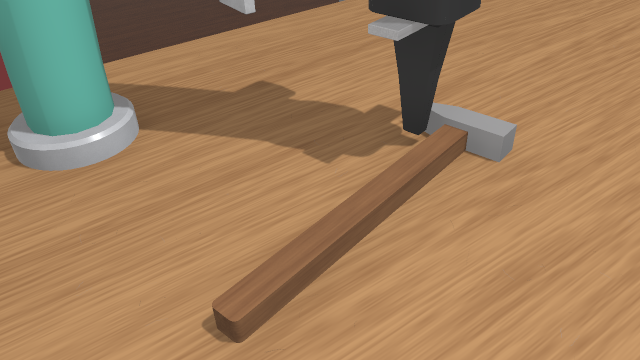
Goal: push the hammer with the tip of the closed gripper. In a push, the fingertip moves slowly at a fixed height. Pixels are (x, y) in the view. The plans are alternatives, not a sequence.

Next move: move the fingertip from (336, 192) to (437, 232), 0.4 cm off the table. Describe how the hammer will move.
It slides, and turns counterclockwise by about 30° (seen from above).

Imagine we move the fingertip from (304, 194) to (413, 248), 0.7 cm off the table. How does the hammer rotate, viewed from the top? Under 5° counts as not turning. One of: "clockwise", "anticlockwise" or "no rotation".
anticlockwise

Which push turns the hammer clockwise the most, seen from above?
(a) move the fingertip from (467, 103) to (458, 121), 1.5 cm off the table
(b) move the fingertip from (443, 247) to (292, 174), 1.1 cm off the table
(b)
